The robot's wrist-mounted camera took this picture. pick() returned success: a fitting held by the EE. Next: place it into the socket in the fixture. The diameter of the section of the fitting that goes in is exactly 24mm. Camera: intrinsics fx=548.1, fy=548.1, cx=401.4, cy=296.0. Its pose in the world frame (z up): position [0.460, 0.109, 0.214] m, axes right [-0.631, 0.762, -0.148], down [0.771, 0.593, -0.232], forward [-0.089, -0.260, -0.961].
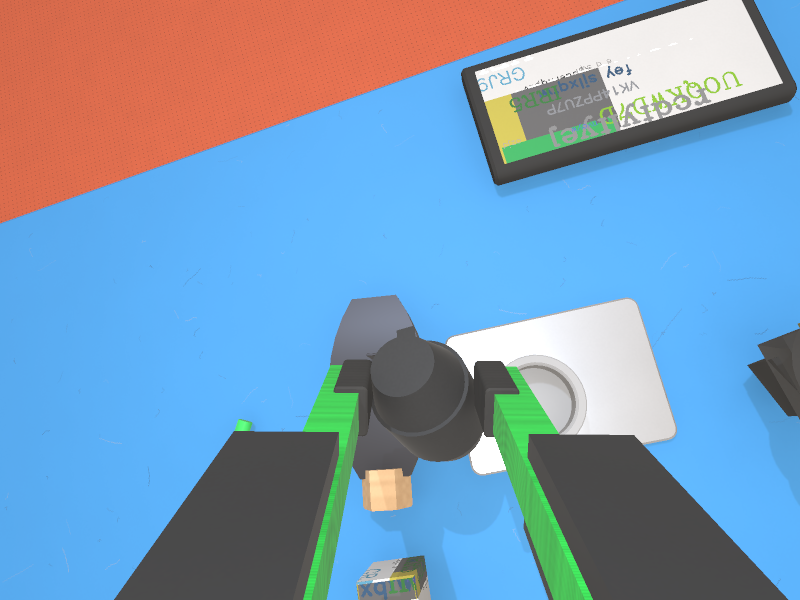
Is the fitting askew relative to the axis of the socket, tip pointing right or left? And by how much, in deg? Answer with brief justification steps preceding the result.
Tip at (449, 426)
30 mm back along its center line: (421, 390)
If it were straight, that would be at (442, 426)
The difference has a component of 21.7 px left
At about 3.45 px/mm, that's 21.7 / 3.45 = 6.3 mm
Its back end leans asin(6.3 / 30) = 12° that way, so its tip points right
=> Right, 12°
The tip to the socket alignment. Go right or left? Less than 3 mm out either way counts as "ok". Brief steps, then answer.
Tip at (449, 426), socket at (537, 401)
Gap along the axis ≈ 6.4 mm
Pushed straight in, it lands at (450, 427)
Its miss has a component of 87.9 px left
Scale that way ≈ 2.93 px/mm
Offset = 87.9 / 2.93 = 30.0 mm
=> Right
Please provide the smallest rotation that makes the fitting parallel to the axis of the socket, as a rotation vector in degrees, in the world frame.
[-22, 8, 0]
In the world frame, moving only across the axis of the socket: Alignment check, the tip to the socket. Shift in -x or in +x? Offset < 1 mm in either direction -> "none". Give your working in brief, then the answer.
Move right ≈ 30.0 mm, along [-0.64, 0.77, 0.00]
Move down in the image ≈ -8.4 mm, along [0.77, 0.64, 0.00]
x: 30.0 × -0.64 + -8.4 × 0.77 = -25.7 mm
=> -x
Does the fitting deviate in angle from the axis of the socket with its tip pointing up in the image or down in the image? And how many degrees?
Down, 20°
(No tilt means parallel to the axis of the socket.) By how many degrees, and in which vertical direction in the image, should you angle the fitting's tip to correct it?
20° up
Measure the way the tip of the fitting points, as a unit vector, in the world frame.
[0.13, 0.38, -0.92]
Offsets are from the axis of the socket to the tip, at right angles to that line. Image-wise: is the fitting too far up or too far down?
Too far down
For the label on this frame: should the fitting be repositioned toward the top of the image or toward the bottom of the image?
Top
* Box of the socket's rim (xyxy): [500, 365, 575, 440]
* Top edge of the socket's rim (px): (535, 364)
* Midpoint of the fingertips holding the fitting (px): (423, 381)
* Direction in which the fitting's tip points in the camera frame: [0.34, 0.54, 0.77]
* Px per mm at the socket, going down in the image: 3.0
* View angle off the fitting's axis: 26°
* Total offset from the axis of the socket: 31.2 mm
